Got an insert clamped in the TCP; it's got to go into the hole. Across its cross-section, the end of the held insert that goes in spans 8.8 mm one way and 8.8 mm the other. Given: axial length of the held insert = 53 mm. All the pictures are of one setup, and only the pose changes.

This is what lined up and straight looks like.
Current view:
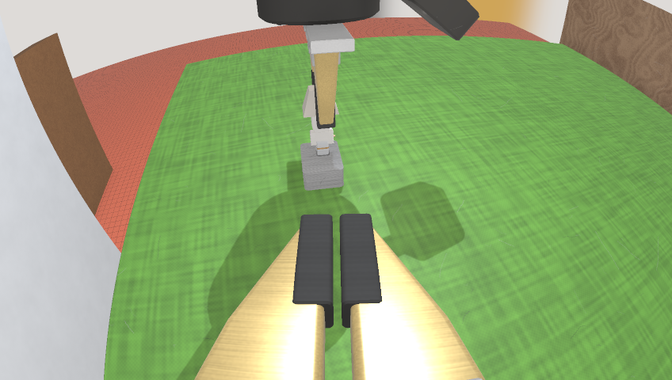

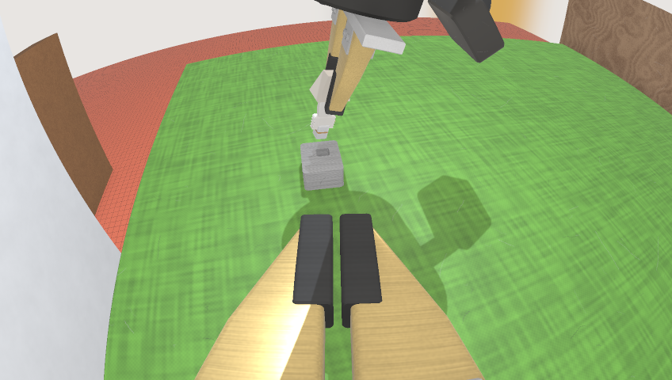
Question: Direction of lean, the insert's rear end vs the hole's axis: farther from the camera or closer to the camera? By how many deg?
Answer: 5° closer

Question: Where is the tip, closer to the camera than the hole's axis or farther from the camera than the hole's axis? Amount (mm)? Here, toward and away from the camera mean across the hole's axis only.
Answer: 6.5 mm farther

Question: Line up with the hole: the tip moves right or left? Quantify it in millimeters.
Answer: 1.7 mm right

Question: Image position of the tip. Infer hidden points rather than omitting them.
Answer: [319, 135]

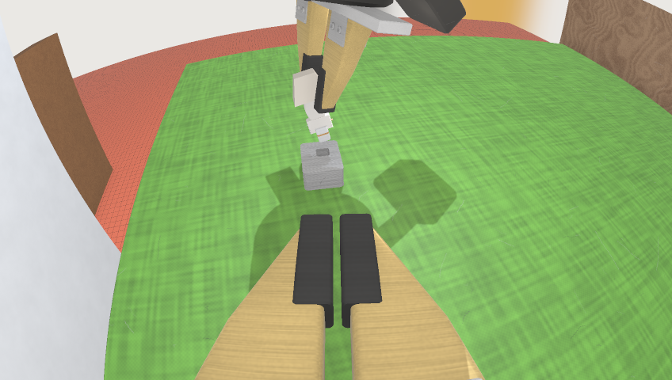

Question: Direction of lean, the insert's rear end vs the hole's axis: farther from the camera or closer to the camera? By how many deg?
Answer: 0°

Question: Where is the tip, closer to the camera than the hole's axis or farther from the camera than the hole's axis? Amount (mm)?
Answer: 0.0 mm

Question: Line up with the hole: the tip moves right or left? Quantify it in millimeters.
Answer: 1.8 mm left

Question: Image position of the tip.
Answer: [324, 138]

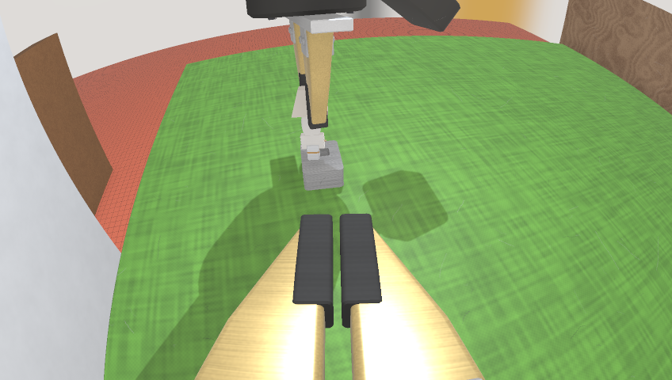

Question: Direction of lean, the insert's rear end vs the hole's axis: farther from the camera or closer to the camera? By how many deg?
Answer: 7° farther

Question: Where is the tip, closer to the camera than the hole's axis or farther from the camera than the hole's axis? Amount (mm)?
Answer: 7.7 mm closer

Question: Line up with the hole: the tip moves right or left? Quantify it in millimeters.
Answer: 6.8 mm right

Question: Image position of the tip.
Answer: [313, 157]

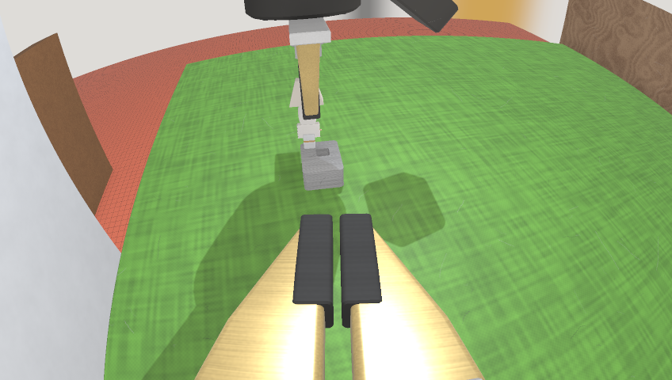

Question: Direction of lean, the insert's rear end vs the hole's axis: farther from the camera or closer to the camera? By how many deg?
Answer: 8° farther

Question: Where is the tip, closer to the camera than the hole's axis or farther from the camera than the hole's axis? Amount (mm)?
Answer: 6.5 mm farther

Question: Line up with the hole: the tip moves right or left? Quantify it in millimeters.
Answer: 9.5 mm right

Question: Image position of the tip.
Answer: [309, 146]
